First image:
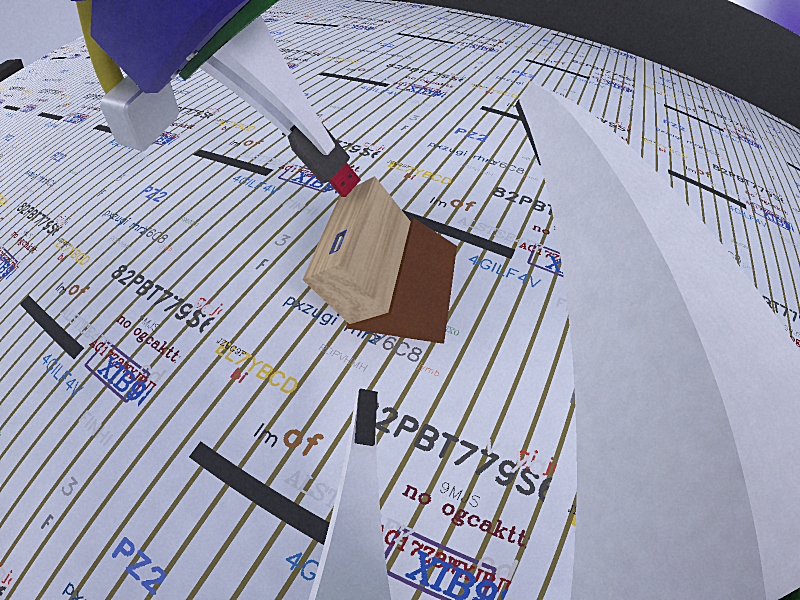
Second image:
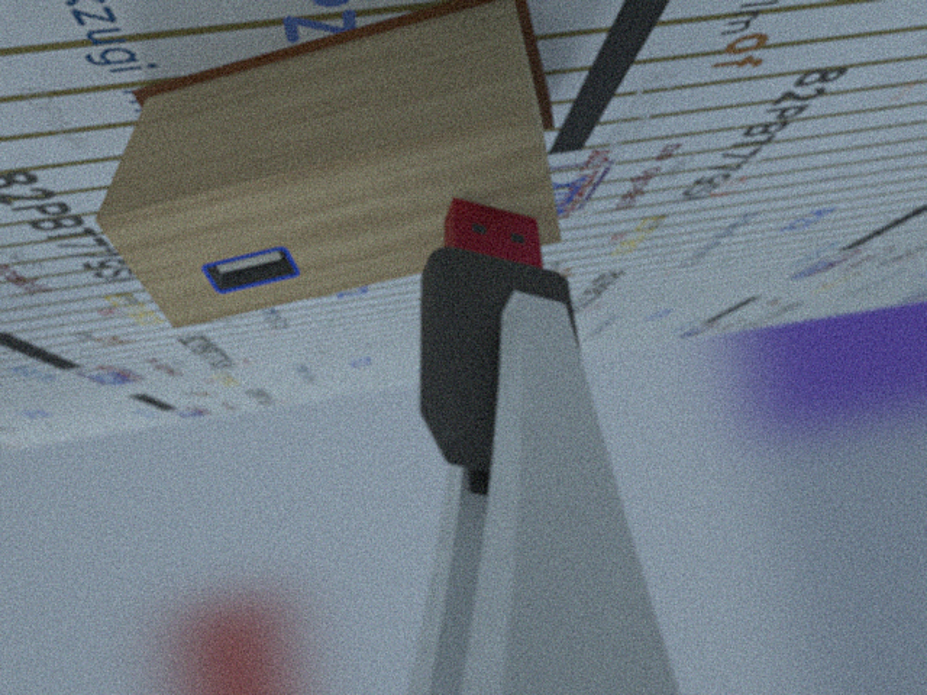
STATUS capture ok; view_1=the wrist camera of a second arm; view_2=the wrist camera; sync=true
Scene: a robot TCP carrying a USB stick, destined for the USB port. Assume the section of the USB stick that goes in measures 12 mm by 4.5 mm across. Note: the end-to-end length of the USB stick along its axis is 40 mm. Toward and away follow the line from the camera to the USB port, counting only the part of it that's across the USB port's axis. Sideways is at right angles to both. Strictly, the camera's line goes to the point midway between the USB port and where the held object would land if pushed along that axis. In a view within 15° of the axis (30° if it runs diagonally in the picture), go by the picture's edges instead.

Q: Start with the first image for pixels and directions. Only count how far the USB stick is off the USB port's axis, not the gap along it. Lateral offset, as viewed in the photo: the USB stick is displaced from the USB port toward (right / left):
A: Right

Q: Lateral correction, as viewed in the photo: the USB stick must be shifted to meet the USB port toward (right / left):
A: Left

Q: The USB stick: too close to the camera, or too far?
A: Too far

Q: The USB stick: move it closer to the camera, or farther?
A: Closer

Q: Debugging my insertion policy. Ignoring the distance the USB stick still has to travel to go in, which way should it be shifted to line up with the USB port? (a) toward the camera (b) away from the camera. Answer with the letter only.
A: a

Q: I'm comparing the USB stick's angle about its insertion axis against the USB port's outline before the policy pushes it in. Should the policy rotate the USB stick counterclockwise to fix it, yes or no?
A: Yes.
